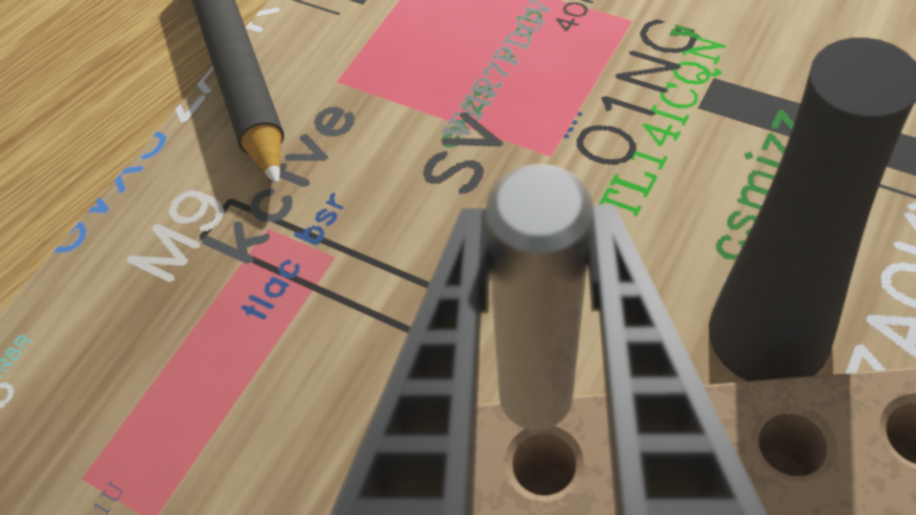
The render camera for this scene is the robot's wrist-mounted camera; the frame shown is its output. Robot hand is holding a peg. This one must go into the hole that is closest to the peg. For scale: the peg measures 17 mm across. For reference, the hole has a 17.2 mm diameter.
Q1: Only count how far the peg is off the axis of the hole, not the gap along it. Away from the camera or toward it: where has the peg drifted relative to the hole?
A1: Away from it
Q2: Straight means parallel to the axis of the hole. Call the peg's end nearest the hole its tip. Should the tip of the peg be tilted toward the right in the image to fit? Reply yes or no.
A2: yes
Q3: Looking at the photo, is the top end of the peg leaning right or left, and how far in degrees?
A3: Right, 3°
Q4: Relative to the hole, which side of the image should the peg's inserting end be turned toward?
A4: Right
